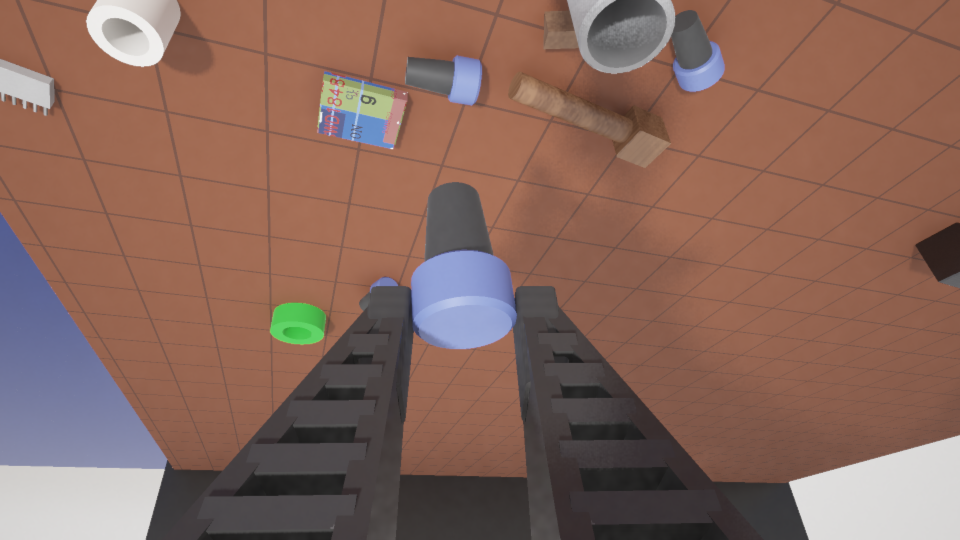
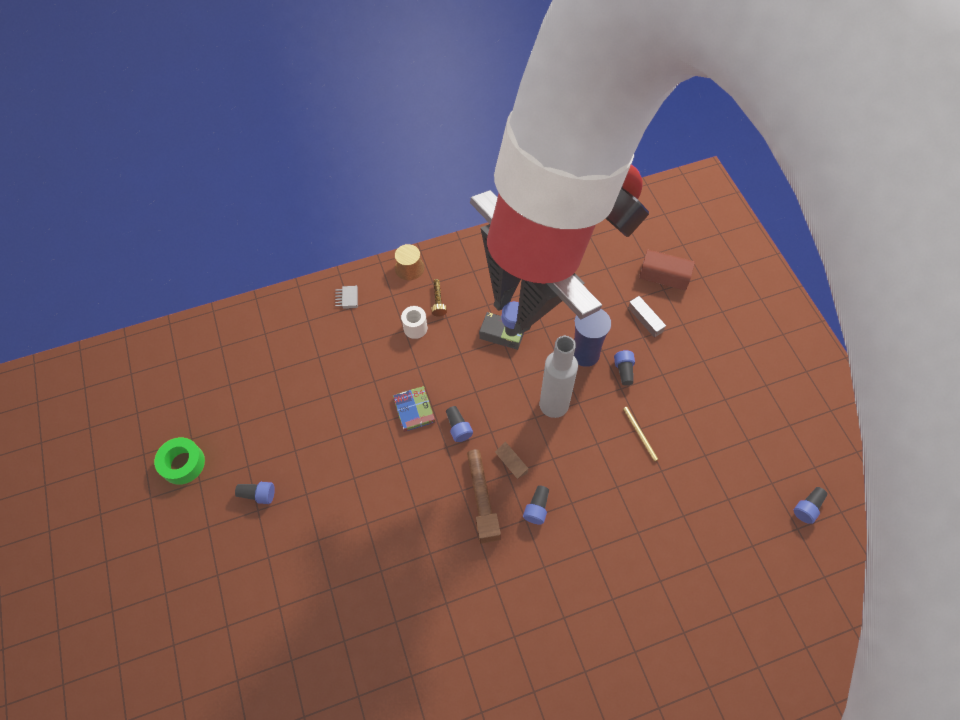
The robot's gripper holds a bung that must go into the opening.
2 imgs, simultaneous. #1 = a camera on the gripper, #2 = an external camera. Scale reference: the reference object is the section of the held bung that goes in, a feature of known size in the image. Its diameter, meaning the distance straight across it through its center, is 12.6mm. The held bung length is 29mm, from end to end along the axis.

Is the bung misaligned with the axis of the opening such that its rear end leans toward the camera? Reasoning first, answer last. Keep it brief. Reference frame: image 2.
Tip at [511, 330]
20 mm back along its center line: [513, 317]
If it were straight, that would be at [512, 316]
The difference has a component of 0.7 px toward the camera
At about 1.18 px/mm, that's 0.7 / 1.18 = 0.6 mm
Its rear end leans asin(0.6 / 20) = 2° that way, so its tip points away from the camera
Final answer: yes

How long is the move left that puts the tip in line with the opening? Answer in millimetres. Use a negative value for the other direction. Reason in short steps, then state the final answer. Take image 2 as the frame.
Tip at [511, 330], opening at [565, 344]
Gap along the axis ≈ 10.2 mm
Pushed straight in, it lands at [511, 337]
Its miss has a component of 54.3 px left
Scale that way ≈ 1.32 px/mm
Offset = 54.3 / 1.32 = 41.1 mm
Final answer: -41.1

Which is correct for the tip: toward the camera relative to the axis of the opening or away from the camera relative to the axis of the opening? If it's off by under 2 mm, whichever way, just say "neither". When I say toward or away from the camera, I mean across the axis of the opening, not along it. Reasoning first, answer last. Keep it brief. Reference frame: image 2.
Image 2: tip at [511, 330], opening at [565, 344]
Image 1: tip at [453, 200], opening at [626, 33]
Let g be the gap along the axis, d the offset away from image 2's camera, and s the offset to the right in image 2
s ≈ -41.0 mm
In image 2 it looks 3.2 mm out along the axis: 0.49 g + 0.87 d + 0.06 s = 3.2
In image 1 it looks 14.3 mm out along the axis: 0.59 g - 0.78 d - 0.22 s = 14.3
Solving: g = 10.1 mm, d = 0.8 mm
Final answer: neither
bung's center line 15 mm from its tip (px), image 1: [459, 262]
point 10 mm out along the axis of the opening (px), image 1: [639, 71]
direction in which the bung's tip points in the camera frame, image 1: [-0.10, -0.83, 0.55]
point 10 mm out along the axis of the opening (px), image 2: [566, 337]
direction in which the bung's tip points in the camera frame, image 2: [-0.03, 0.43, 0.90]
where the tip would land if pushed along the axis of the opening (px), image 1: [452, 163]
